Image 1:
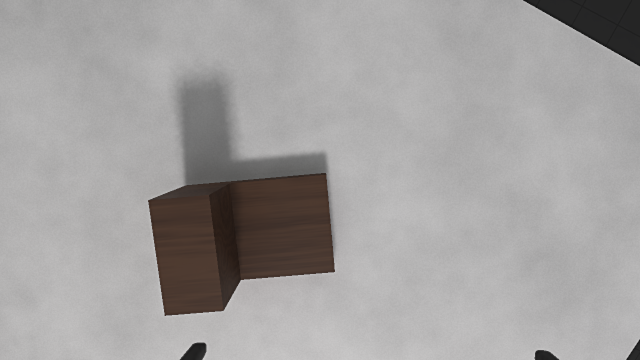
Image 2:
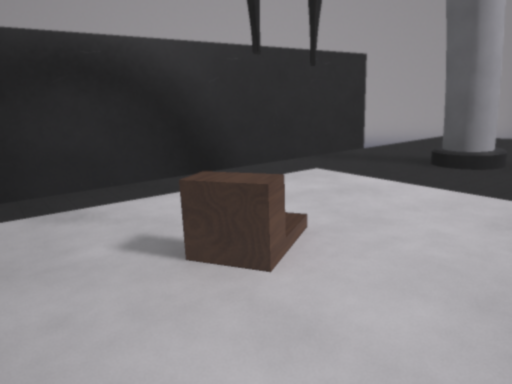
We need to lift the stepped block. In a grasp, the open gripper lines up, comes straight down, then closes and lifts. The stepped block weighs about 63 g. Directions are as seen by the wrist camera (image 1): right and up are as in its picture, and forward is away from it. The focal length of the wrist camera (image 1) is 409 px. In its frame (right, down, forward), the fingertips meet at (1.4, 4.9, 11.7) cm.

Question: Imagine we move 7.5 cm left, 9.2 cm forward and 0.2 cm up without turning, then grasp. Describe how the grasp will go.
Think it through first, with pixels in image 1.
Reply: Open fingertips: (109, 270) and (292, 273)
Their height above the table: 2.9 cm
Way in: clear.
The fingers overlap it by 2.1 cm from their tips.
Width at the pads: 2.7 cm
Once gripped, the pads press on it about 5° from head-on.
Weight: about 63 g
Center of mass: (226, 237), 1.8 cm horizontally from the middle of where it's gripped
The pads can hold that.
Answer: It's held firmly, and lifts cleanly.
